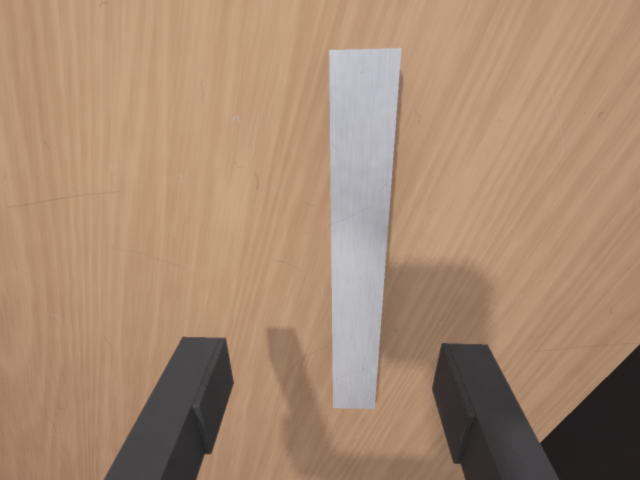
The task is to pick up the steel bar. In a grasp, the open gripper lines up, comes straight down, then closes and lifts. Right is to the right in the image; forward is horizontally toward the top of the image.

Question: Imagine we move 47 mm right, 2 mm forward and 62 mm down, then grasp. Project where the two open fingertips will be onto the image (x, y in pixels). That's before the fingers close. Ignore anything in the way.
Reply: (349, 268) and (496, 271)

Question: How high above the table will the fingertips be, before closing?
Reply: 8 mm

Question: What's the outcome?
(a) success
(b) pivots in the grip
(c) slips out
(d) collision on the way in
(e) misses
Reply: d
